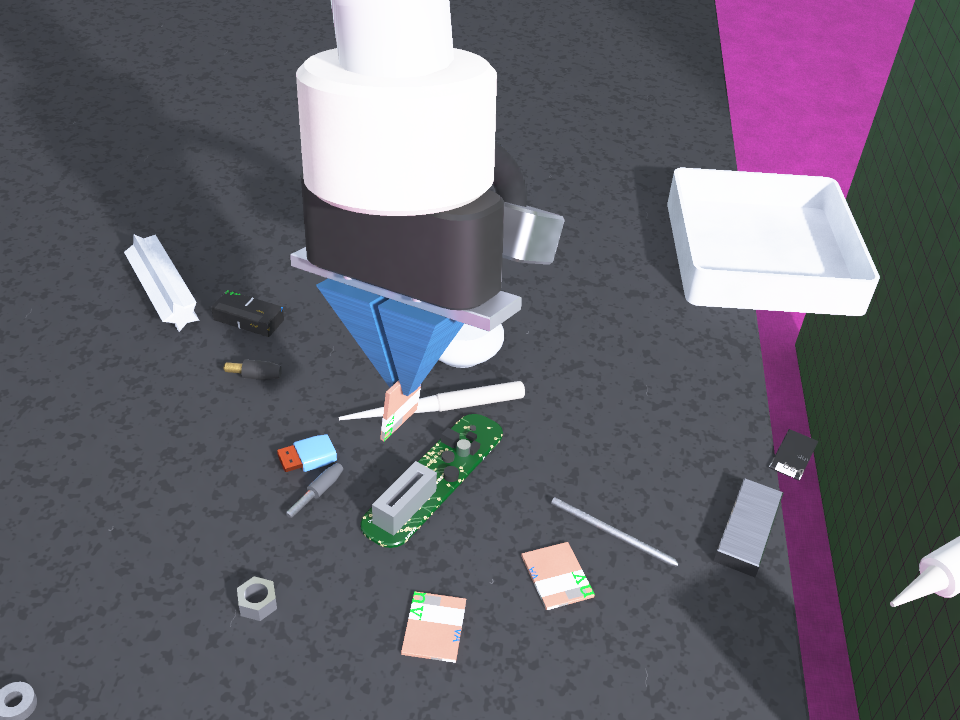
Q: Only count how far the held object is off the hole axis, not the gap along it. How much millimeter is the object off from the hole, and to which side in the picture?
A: 2.8 mm to the left
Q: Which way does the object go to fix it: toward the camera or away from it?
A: Away from the camera, 7.9 mm.
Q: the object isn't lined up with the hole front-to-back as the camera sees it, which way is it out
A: forward, toward the camera
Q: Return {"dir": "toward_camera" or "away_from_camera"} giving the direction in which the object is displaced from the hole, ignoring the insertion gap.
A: {"dir": "toward_camera"}
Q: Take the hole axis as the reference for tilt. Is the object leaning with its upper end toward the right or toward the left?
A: Its upper end is leaning toward the right.
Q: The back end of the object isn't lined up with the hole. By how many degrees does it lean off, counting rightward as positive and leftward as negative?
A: +5°
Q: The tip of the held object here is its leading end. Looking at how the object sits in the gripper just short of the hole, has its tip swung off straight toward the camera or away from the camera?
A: Its tip has swung 6° away from the camera.
